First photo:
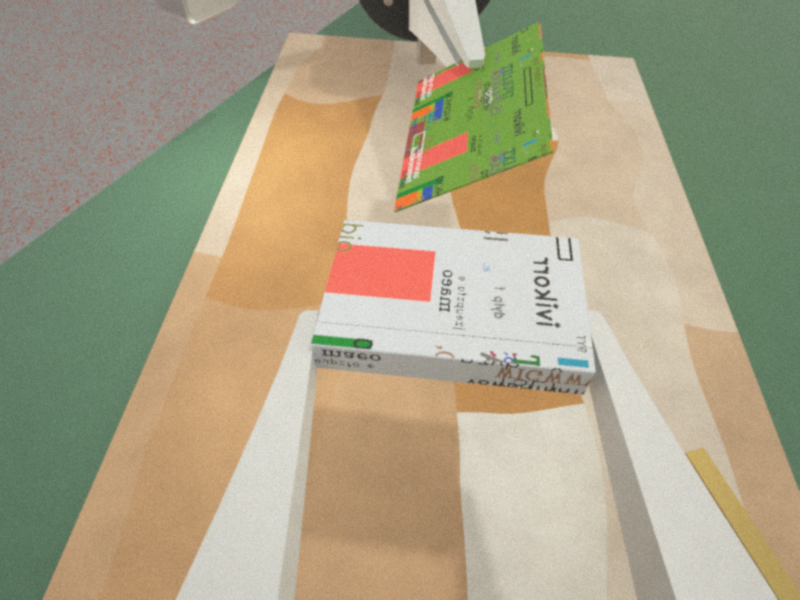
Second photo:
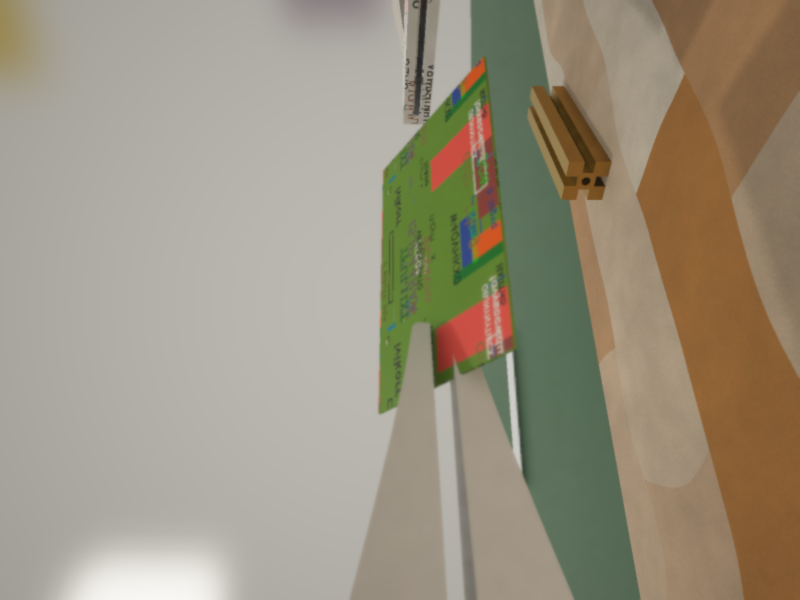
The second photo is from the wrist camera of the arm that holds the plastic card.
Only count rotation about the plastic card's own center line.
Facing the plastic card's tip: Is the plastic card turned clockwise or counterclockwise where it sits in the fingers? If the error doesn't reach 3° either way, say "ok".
Counterclockwise
